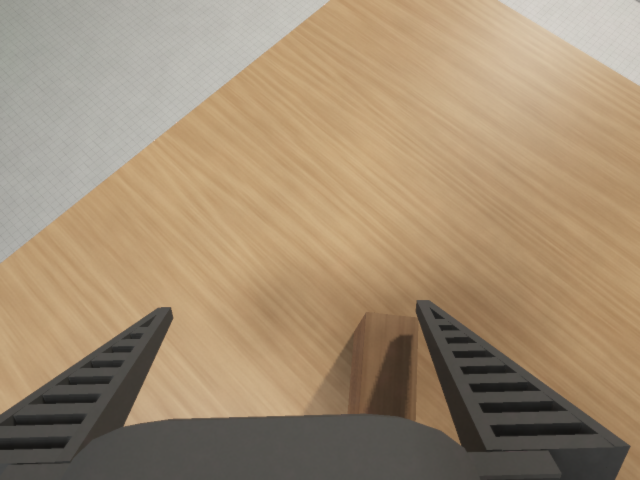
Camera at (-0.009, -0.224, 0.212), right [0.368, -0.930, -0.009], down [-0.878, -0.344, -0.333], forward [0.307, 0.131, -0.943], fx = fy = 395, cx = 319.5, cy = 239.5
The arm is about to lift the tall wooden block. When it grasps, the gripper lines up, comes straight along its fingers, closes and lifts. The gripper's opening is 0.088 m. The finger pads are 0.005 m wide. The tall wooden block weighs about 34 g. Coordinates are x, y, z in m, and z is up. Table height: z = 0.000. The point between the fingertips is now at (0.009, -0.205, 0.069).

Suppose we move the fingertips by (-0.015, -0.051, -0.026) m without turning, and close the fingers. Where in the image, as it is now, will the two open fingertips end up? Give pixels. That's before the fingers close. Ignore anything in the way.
(291, 407) and (514, 401)

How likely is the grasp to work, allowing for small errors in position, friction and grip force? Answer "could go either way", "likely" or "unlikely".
likely
